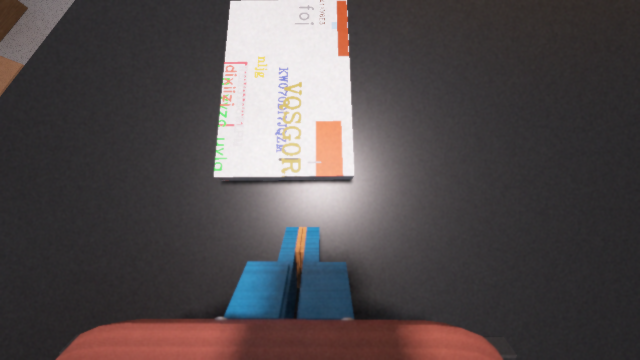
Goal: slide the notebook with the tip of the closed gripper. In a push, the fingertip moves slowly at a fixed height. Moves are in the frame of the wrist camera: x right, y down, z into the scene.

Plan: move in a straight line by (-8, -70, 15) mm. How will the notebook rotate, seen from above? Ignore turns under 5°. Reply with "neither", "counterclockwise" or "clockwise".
neither

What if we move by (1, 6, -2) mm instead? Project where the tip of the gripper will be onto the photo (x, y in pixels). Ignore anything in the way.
(305, 256)

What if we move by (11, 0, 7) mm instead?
(323, 241)
